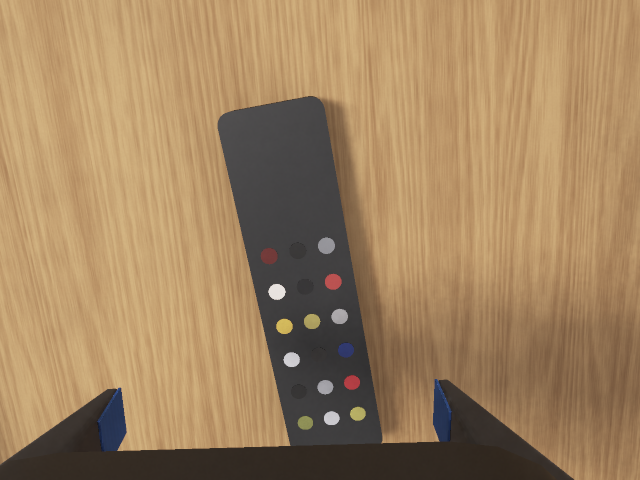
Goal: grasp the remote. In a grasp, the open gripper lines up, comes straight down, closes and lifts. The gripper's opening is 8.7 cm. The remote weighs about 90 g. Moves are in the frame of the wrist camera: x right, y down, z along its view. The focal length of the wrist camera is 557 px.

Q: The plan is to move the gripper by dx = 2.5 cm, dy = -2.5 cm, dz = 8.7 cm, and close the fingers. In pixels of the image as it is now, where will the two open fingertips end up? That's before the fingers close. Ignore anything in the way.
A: (251, 291) and (450, 286)

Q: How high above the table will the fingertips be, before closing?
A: 0.8 cm

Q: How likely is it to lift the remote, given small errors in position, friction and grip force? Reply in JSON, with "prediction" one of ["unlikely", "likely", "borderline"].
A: {"prediction": "borderline"}

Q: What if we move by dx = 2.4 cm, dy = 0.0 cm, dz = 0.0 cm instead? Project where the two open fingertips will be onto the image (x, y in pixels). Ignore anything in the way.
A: (209, 410) and (517, 401)
